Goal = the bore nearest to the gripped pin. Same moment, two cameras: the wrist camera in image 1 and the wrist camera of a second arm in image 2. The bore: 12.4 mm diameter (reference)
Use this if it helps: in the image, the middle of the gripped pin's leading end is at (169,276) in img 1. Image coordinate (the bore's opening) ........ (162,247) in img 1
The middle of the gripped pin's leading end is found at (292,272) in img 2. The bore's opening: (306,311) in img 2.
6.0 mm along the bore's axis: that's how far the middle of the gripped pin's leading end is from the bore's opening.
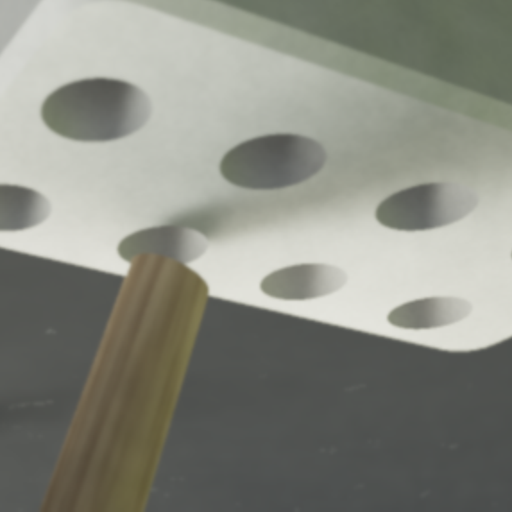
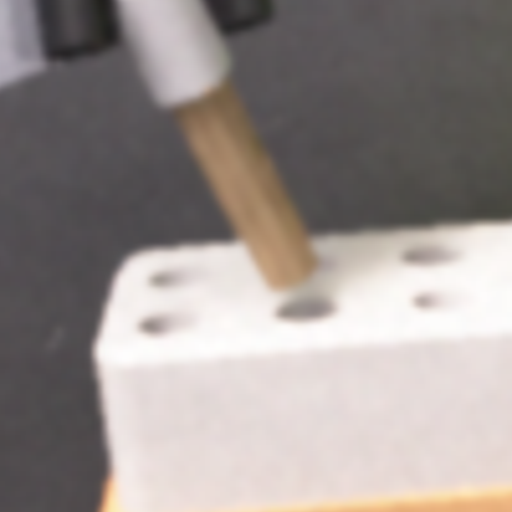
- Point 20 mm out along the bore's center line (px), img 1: (181,403)
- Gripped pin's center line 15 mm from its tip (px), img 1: (131,390)
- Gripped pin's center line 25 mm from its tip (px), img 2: (231,156)
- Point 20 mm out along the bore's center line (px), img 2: (299,199)
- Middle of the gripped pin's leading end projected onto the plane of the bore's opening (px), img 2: (294,305)
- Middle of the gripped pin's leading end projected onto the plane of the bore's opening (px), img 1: (164,233)

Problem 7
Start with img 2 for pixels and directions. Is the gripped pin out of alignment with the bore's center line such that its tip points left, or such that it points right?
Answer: Right

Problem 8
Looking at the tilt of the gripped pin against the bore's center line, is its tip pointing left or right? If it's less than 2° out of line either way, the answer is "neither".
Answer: Right

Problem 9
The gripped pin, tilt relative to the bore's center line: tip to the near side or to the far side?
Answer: Far side

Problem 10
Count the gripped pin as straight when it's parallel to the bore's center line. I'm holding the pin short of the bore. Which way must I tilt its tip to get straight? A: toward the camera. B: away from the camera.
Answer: A

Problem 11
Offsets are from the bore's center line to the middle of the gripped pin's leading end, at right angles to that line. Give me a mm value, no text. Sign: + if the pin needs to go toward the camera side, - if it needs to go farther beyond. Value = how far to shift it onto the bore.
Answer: 3.7

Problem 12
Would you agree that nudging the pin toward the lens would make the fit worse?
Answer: No

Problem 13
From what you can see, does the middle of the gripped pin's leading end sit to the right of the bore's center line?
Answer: No

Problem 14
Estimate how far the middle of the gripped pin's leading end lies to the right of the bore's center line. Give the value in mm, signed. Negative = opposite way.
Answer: -2.0
